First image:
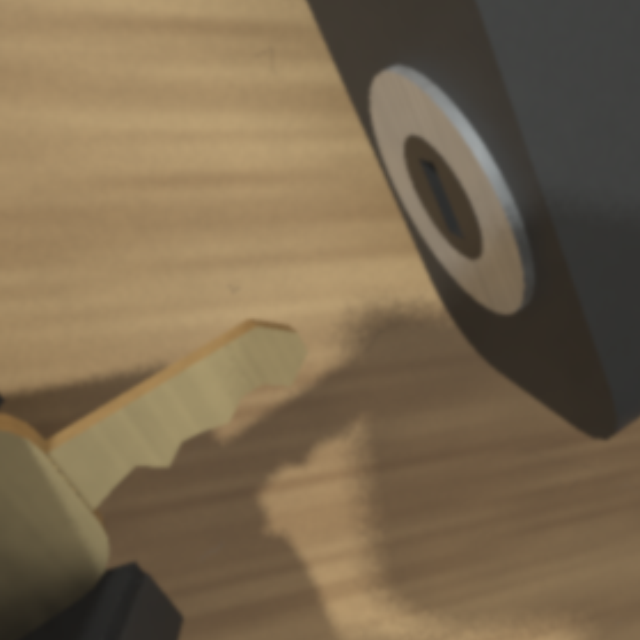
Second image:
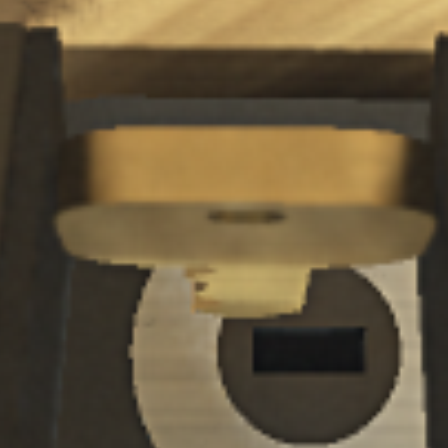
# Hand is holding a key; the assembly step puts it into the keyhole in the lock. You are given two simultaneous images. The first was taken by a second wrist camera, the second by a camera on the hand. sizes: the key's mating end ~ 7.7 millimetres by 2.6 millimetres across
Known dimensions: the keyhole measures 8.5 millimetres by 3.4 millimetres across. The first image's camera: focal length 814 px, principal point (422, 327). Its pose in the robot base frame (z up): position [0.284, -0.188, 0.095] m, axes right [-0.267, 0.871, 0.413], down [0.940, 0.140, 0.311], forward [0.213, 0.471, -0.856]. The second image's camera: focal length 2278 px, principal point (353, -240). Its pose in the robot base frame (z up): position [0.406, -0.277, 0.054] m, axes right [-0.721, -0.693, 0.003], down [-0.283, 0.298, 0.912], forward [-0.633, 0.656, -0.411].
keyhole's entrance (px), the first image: (442, 198)
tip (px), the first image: (298, 338)
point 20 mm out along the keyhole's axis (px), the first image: (263, 302)
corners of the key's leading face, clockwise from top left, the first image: (288, 324), (297, 332), (308, 352), (299, 343)
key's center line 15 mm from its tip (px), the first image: (158, 425)
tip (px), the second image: (242, 297)
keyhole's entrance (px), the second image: (309, 350)
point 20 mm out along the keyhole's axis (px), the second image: (318, 296)
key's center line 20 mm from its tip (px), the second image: (244, 245)
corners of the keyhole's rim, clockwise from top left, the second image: (252, 326), (366, 327), (366, 374), (251, 373)
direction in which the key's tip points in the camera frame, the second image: [-0.05, 0.37, 0.93]
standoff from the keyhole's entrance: 19 mm
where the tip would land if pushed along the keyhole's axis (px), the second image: (241, 347)
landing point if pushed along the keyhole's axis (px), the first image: (459, 242)

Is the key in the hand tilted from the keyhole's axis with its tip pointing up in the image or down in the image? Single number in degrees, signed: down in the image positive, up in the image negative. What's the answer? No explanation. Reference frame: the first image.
-1

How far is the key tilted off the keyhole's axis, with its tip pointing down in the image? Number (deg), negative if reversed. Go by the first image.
-1

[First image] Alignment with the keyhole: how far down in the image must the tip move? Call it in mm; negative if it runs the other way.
-5

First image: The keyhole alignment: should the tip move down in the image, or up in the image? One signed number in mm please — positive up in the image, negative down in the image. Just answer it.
5

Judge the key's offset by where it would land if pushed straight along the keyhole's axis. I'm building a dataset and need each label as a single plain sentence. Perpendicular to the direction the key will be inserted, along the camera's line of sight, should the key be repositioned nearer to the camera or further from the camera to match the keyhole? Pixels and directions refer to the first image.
It should be repositioned nearer to the camera.

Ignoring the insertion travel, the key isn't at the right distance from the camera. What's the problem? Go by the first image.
It's too far from the camera.

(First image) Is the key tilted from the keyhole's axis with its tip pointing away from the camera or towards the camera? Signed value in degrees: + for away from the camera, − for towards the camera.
3
